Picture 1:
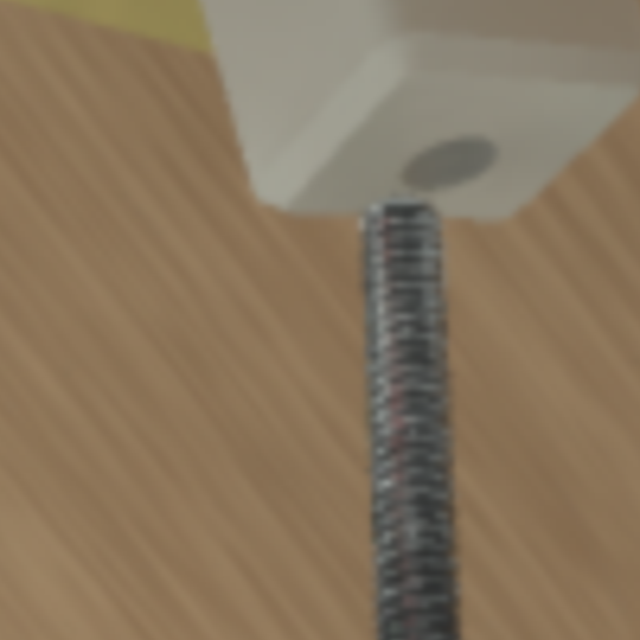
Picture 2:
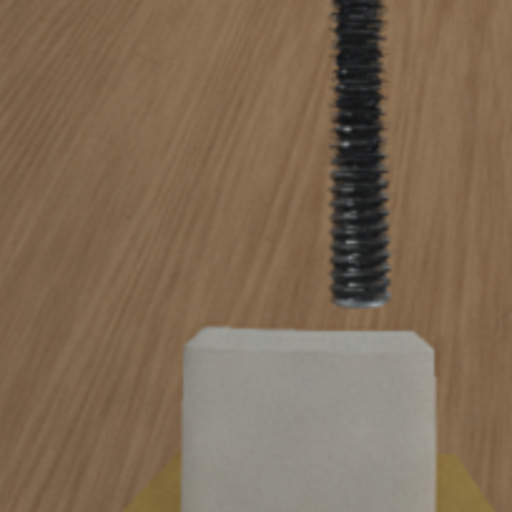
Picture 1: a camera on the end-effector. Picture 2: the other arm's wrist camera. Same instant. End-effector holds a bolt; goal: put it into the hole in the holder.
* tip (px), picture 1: [401, 217]
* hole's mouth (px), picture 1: [449, 164]
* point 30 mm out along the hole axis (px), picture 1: [590, 627]
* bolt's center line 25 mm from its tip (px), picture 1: [417, 594]
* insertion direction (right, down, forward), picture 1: [-0.26, -0.93, 0.24]
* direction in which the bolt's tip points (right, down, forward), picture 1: [-0.03, -0.92, 0.39]
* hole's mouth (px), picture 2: [333, 331]
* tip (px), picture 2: [360, 301]
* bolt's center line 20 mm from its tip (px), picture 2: [358, 50]
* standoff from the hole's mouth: 2.4 mm
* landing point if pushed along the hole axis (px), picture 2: [360, 331]
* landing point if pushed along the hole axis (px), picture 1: [390, 181]
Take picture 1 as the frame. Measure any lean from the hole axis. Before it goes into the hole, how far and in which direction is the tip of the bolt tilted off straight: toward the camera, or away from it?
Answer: 10.3° away from the camera
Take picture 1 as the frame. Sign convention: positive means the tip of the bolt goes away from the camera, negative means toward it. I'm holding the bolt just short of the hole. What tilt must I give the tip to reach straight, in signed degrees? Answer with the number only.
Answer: -10.3
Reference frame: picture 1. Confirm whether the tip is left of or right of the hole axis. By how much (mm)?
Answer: left, 3.7 mm
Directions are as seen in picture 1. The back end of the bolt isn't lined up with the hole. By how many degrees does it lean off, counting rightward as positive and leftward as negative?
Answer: -11.6°
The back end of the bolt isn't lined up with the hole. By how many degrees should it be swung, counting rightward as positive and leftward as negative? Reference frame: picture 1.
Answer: +11.6°
